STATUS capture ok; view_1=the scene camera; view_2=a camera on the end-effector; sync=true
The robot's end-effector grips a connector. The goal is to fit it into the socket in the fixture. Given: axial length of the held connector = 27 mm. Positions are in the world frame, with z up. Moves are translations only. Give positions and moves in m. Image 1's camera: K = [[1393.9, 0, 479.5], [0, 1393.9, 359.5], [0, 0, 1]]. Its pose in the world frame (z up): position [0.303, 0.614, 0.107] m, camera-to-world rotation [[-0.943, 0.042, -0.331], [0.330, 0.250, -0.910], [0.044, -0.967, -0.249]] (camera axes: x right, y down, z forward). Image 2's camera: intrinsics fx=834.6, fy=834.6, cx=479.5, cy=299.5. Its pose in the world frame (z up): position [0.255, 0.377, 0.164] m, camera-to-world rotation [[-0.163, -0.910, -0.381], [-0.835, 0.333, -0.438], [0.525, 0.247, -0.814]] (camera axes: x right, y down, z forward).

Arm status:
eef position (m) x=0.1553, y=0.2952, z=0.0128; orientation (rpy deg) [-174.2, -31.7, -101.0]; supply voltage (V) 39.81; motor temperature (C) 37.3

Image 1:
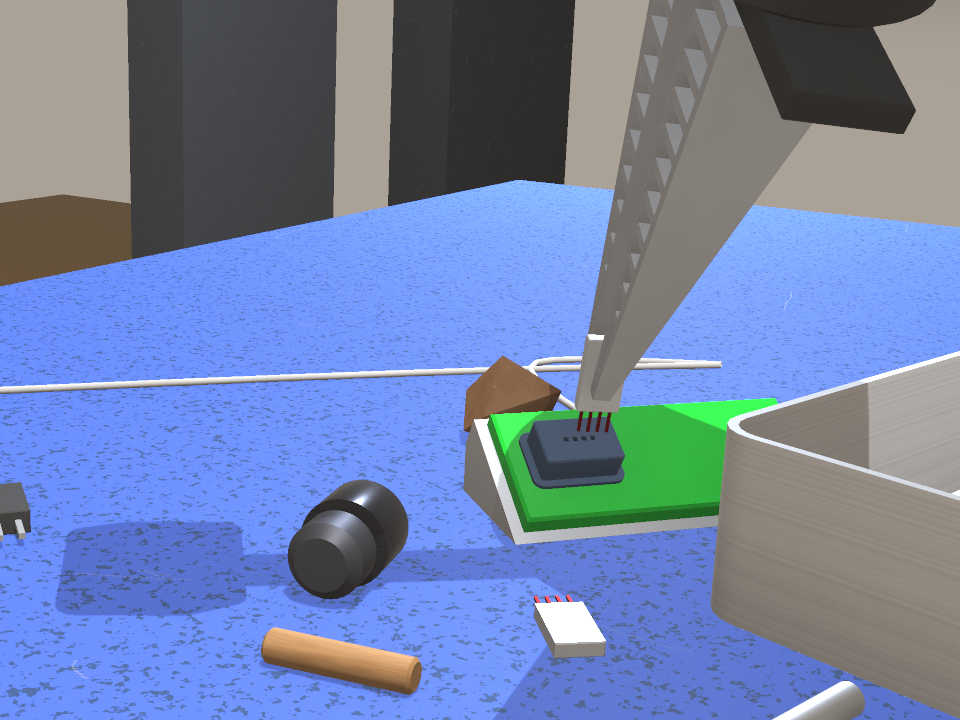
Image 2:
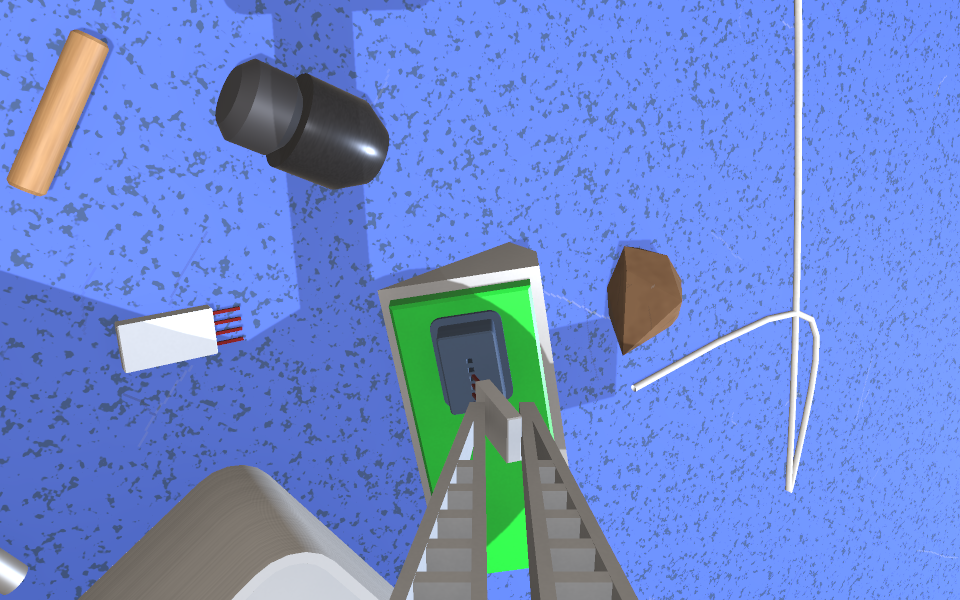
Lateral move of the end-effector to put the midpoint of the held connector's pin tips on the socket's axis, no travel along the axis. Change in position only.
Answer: x=0.0028, y=-0.0001, z=0.0001

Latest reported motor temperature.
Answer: 37.3 C
